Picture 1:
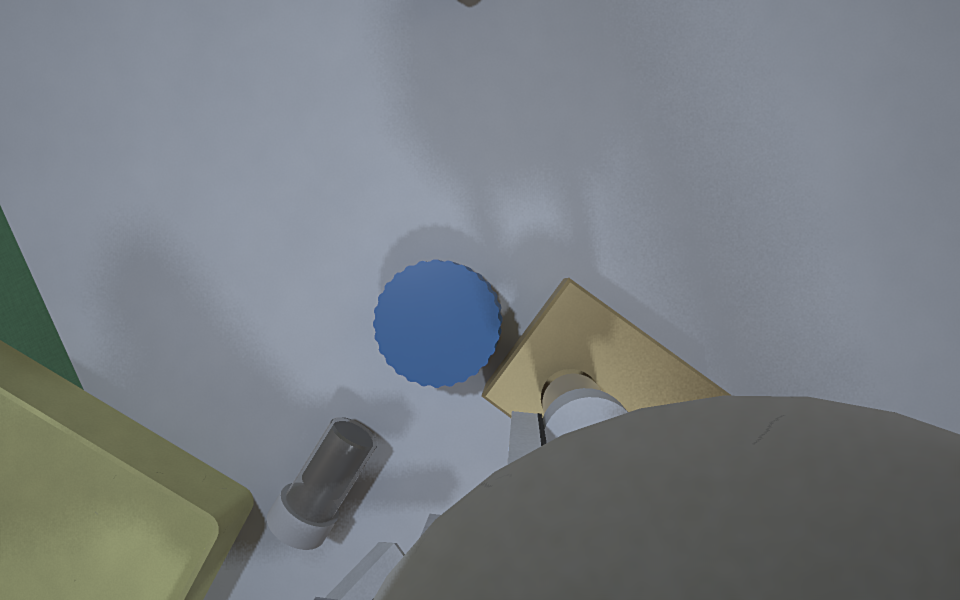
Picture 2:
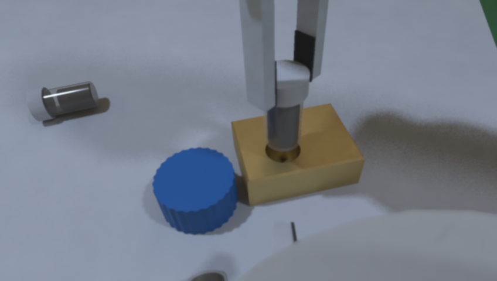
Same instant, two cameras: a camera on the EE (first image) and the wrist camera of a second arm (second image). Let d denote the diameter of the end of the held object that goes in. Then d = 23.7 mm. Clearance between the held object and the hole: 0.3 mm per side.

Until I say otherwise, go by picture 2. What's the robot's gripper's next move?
It's lined up and straight, so slide it straight in.
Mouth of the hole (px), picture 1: (570, 398)
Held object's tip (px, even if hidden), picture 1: (573, 403)
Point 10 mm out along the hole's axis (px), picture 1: (573, 404)
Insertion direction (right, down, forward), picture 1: [0.08, -0.03, 1.00]
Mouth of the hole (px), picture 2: (282, 149)
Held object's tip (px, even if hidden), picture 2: (282, 139)
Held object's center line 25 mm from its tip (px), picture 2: (283, 110)
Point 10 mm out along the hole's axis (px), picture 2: (283, 139)
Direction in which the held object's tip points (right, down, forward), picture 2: [0.06, 0.69, 0.72]
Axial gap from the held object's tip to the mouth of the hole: 9.3 mm
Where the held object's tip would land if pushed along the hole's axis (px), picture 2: (282, 149)
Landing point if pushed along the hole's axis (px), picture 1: (570, 398)

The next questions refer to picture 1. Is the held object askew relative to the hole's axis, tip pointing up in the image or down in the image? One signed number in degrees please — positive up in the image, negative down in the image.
0
